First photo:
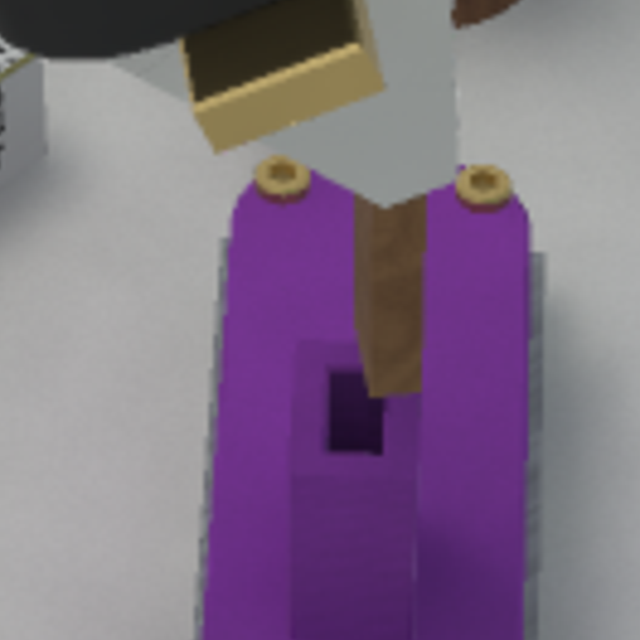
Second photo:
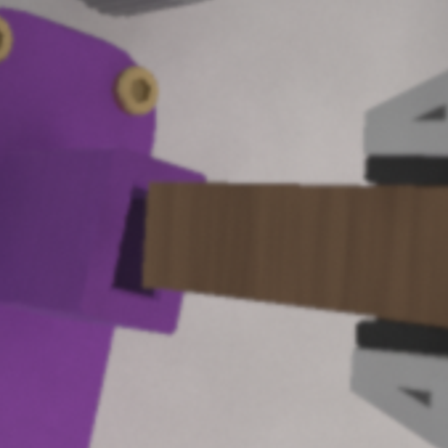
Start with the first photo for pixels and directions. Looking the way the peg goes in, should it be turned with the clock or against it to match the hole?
With it
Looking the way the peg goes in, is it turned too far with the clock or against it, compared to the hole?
Against it
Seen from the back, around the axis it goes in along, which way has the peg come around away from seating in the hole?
Counterclockwise
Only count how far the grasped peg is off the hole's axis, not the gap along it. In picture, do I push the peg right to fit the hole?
No
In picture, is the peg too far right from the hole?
Yes
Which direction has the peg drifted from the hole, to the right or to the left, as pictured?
It has drifted to the right.
